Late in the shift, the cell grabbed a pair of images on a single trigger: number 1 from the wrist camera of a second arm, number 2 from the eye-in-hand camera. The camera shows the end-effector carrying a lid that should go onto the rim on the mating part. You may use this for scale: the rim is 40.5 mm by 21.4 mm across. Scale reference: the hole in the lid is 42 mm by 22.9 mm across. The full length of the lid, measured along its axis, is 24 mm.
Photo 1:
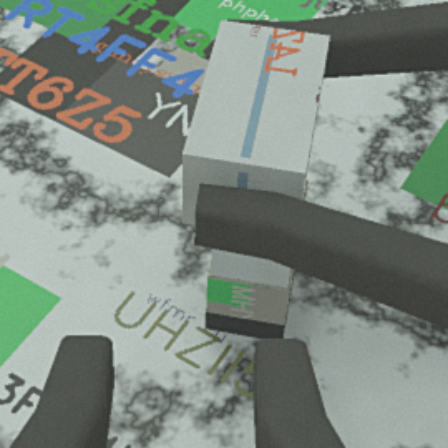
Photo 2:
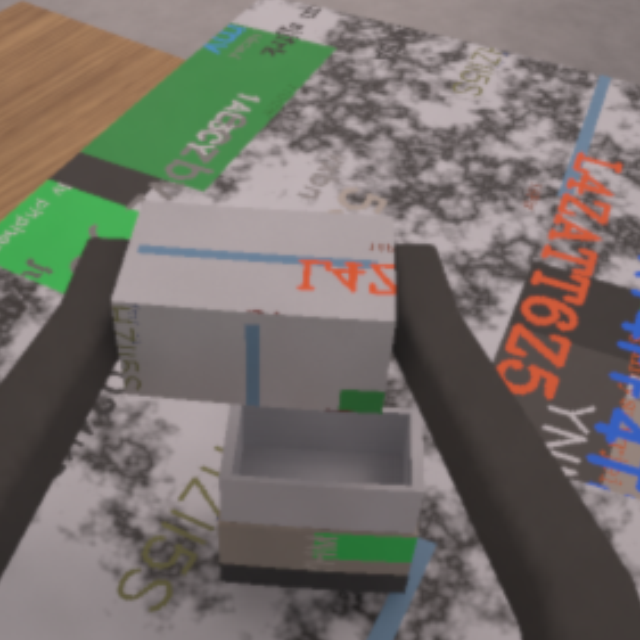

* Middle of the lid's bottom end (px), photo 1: (254, 162)
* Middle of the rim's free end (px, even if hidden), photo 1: (264, 189)
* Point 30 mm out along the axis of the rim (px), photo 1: (271, 110)
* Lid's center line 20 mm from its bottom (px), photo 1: (259, 103)
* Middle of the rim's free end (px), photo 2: (324, 444)
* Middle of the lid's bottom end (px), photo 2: (259, 352)
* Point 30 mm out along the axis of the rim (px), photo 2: (332, 344)
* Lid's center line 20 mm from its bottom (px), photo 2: (259, 273)
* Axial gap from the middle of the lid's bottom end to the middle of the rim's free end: 24.4 mm
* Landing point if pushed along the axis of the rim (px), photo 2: (259, 431)
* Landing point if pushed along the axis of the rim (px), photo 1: (248, 224)
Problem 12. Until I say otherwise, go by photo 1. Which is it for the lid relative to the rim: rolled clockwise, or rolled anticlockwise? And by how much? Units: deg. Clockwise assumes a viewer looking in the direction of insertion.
0°
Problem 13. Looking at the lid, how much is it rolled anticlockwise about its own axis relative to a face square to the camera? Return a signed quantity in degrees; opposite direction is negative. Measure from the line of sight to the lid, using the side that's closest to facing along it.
-6
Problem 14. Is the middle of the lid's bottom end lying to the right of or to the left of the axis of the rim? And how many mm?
Left, 3.2 mm
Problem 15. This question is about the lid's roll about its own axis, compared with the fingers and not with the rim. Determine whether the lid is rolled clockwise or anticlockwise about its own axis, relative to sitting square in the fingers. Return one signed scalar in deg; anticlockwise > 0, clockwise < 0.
-4
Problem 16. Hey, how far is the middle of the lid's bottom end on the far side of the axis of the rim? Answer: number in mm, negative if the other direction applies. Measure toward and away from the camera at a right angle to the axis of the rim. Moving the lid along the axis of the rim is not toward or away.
-13.1
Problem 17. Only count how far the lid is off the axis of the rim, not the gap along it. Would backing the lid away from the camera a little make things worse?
No
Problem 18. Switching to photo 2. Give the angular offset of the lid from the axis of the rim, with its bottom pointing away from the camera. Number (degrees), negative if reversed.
0
